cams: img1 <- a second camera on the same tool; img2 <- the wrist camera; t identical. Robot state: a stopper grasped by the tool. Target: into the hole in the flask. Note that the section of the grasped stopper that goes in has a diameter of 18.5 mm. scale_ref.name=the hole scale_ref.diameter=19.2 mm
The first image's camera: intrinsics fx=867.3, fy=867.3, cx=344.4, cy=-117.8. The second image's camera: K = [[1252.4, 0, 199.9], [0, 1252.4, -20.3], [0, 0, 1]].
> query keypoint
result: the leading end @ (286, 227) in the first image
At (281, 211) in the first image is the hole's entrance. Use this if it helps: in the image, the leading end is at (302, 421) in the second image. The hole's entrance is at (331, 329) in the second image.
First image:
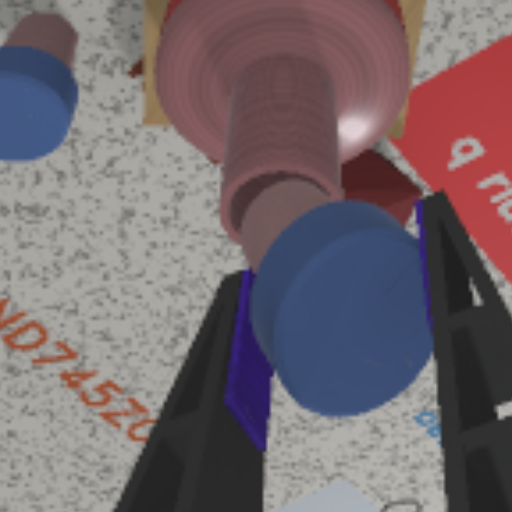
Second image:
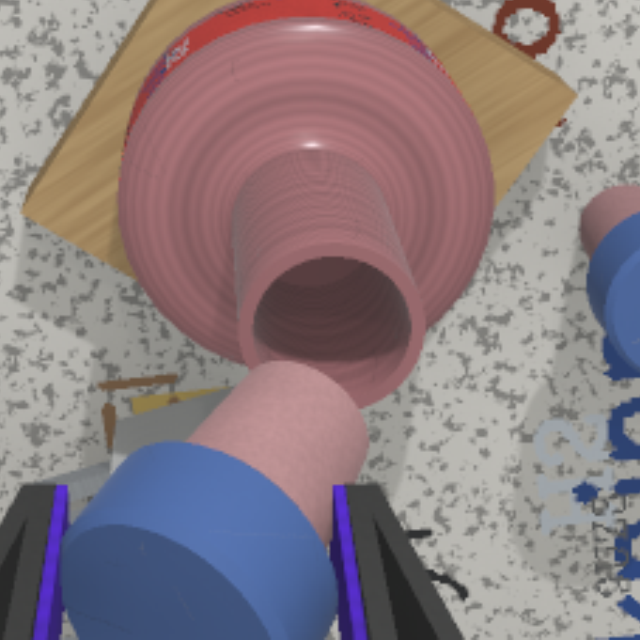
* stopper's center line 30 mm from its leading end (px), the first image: (361, 320)
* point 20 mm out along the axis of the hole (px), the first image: (279, 307)
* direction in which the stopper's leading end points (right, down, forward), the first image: [-0.40, -0.06, 0.91]
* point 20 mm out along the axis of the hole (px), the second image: (351, 423)
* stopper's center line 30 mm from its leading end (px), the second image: (173, 620)
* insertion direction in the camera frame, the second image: [0.00, -0.22, 0.97]
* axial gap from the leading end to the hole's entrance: 10 mm
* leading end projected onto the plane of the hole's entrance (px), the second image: (295, 373)
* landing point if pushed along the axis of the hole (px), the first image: (287, 181)
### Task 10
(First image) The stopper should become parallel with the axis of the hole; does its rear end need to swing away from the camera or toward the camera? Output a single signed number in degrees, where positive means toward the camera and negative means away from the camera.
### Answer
-22
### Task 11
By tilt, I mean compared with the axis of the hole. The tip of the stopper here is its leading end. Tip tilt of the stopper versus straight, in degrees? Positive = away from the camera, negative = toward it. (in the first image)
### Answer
+22°
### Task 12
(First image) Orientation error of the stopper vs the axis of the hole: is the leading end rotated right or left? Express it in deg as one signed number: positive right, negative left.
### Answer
-20
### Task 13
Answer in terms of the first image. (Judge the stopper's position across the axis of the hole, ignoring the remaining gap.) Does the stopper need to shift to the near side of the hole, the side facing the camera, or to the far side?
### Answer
far
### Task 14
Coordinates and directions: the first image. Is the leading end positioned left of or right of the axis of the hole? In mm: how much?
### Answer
right, 1 mm
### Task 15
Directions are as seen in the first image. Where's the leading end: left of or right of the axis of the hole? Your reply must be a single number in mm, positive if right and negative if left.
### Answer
1
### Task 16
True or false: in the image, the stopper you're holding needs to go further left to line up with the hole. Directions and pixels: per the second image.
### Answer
False
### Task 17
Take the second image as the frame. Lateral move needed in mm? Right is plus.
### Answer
5 mm
